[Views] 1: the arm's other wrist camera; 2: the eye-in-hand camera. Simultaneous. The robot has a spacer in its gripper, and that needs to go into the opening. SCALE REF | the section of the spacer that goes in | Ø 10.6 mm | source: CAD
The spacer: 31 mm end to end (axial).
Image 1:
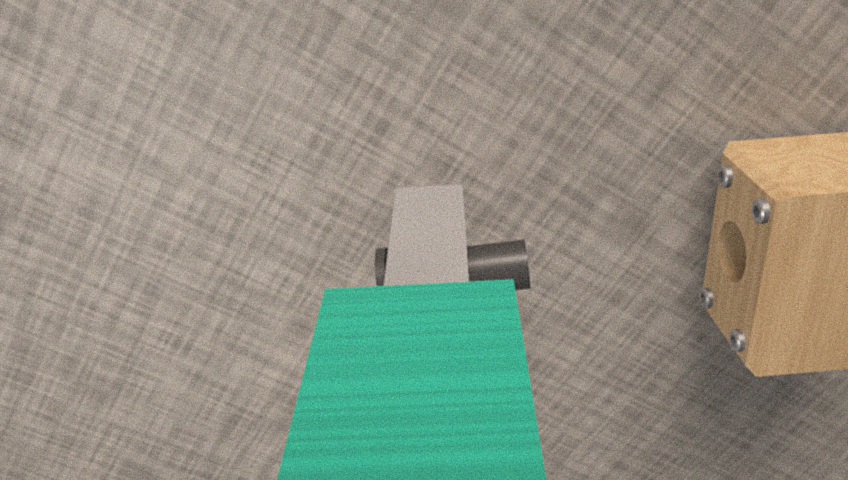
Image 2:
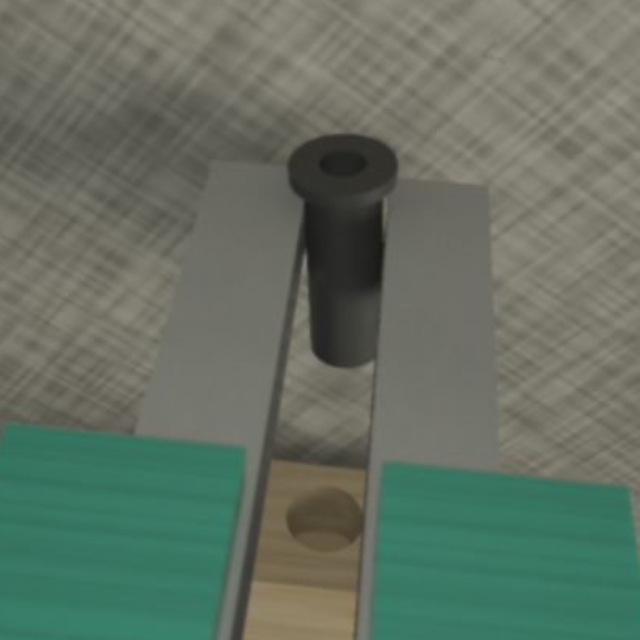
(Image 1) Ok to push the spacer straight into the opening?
Not yet. Tilt the spacer's back end 6.6° toward the viewer, pivoting on its leading end. Move the spacer 0.9 mm toward the bottom of the picture. Then push it straight in.
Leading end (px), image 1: [527, 264]
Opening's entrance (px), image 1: [731, 251]
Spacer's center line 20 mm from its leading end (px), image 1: [433, 275]
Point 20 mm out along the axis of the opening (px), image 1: [638, 259]
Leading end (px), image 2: [346, 342]
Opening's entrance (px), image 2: [324, 518]
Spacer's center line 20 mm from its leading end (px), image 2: [344, 233]
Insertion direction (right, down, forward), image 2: [-0.05, 0.74, 0.67]
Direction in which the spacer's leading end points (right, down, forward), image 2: [0.03, 0.80, 0.60]
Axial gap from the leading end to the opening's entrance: 43.5 mm
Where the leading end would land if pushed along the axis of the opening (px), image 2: [329, 516]
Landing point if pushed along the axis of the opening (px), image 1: [731, 247]
